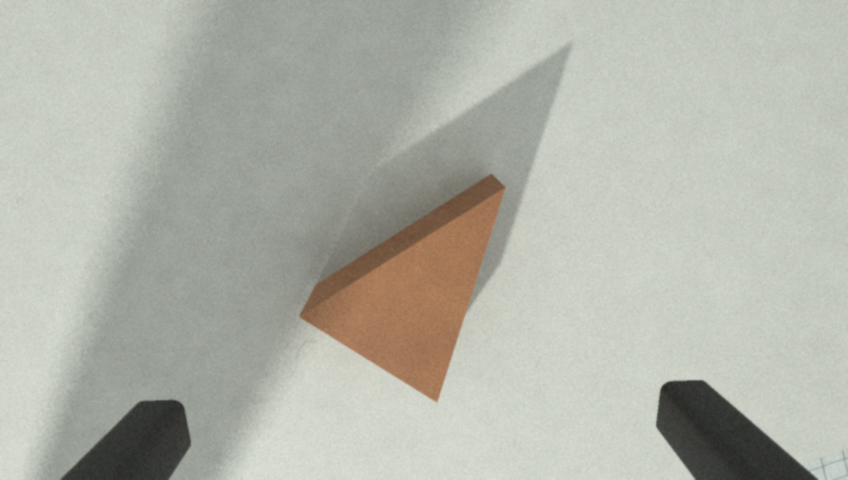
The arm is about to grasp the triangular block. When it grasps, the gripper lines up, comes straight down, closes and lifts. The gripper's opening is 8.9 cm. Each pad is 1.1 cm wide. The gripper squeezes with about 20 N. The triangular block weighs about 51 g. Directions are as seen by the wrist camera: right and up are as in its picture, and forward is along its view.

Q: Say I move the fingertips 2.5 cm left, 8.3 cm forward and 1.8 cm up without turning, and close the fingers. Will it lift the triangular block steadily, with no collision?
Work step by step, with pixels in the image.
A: Open fingertips: (231, 287) and (477, 278)
Their height above the table: 0.8 cm
Way in: clear.
The fingers overlap it by 1.9 cm from their tips.
Width at the pads: 4.9 cm
Once gripped, the pads press on it about 20° from head-on.
Weight: about 51 g
Center of mass: (412, 290), 1.0 cm horizontally from the middle of where it's gripped
The pads can hold that.
Answer: Yes
